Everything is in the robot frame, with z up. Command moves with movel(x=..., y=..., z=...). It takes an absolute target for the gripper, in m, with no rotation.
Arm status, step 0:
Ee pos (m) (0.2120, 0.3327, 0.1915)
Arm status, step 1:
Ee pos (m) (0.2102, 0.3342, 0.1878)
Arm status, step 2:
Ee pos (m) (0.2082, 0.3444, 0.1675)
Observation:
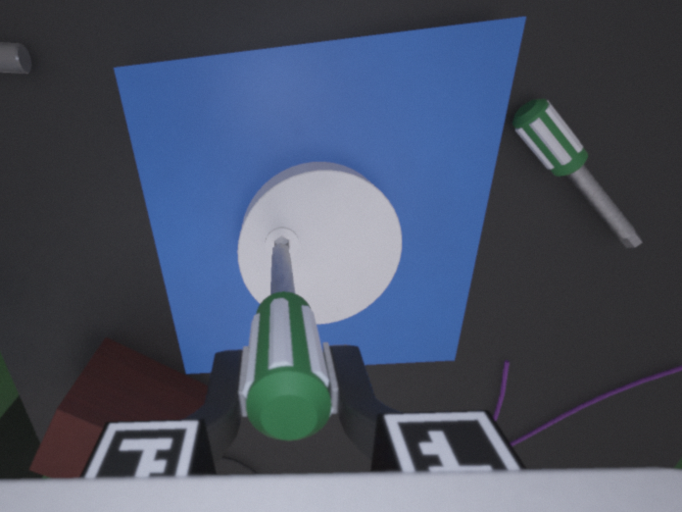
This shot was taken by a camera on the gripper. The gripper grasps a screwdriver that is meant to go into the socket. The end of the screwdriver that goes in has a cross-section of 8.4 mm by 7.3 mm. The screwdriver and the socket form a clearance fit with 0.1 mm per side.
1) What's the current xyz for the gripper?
(0.2082, 0.3444, 0.1675)

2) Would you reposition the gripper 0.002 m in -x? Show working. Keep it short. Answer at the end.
Now at (0.2082, 0.3444, 0.1675)
Move by (-0.0020, 0.0000, 0.0000)
x: 0.2082 - 0.0020 = 0.2062
y: 0.3444 + 0.0000 = 0.3444
z: 0.1675 + 0.0000 = 0.1675
Answer: movel(x=0.2062, y=0.3444, z=0.1675)

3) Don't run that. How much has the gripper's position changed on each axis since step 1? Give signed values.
(-0.0020, 0.0102, -0.0203)
